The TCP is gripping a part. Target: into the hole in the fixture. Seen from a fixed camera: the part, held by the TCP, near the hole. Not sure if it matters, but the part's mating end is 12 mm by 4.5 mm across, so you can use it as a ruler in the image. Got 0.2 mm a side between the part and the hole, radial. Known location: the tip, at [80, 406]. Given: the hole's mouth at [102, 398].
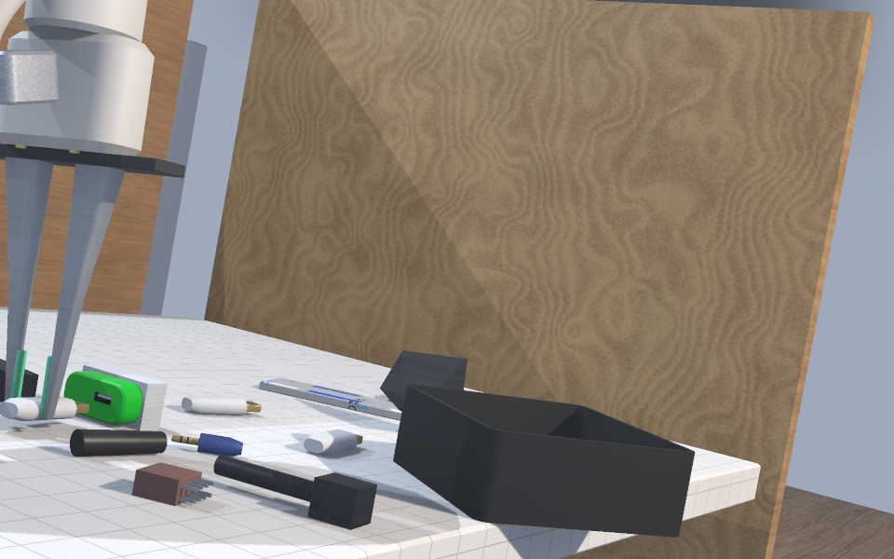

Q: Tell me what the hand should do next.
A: Swing the part's tail end 5.4° away from the viewer, pivoting on its tip. Roll it 3.3° clockwise, as seen from its tail end. Move the part 3.8 mm toward the top of the picture. Then guide it straight in.
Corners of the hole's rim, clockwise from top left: [95, 391], [111, 396], [110, 405], [93, 400]
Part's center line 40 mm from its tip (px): [23, 409]
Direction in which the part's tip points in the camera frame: [0.41, 0.07, 0.91]
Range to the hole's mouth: 64.5 cm
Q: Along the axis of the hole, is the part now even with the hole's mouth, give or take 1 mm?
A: No
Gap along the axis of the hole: 15.9 mm
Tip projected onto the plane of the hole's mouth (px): [103, 405]
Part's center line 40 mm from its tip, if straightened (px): [17, 409]
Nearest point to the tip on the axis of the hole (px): [79, 399]
